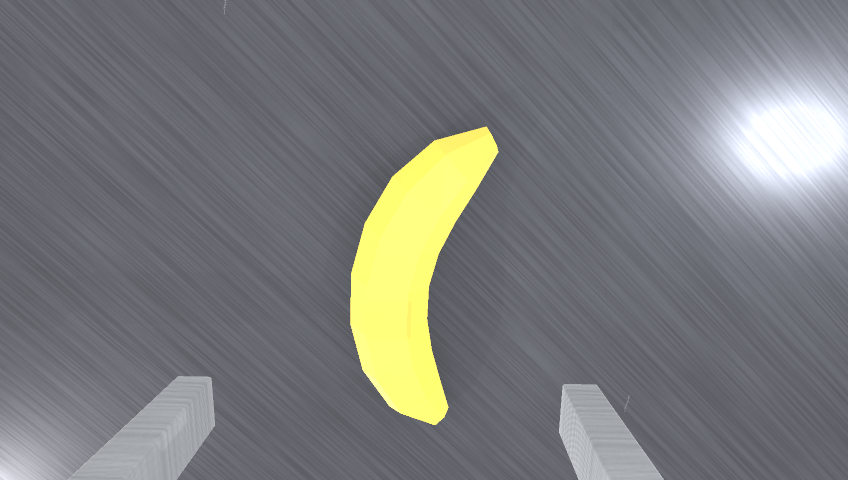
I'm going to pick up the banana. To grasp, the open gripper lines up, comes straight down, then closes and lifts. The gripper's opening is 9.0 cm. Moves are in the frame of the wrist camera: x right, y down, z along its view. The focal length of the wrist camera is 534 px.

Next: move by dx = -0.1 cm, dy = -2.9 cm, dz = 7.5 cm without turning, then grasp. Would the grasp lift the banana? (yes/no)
yes

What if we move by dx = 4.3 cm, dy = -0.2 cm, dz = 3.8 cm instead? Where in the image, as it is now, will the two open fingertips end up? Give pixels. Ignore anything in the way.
(389, 361) and (662, 366)

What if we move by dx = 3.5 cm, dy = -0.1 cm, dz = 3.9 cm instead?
(363, 362) and (634, 368)

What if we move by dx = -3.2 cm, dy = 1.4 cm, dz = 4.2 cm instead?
(167, 407) and (434, 413)

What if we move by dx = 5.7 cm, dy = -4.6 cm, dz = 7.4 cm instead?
(430, 229) and (657, 233)
